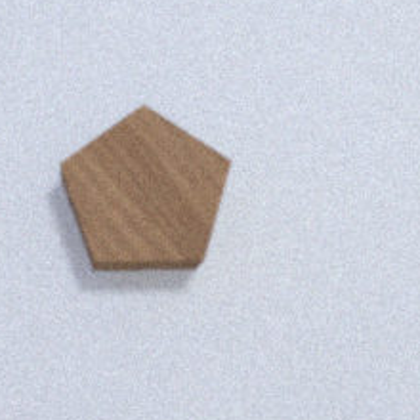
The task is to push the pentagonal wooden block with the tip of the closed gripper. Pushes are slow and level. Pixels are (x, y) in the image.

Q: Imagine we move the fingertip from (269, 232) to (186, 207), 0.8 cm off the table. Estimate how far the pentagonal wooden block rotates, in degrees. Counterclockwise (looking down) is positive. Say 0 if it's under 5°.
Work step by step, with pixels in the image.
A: In the image, it goes mostly left.
The center of mass is at (144, 195).
The push's line passes through the center of mass.
Pushing left, through the center of mass, slides it with almost no turn.
Answer: 0
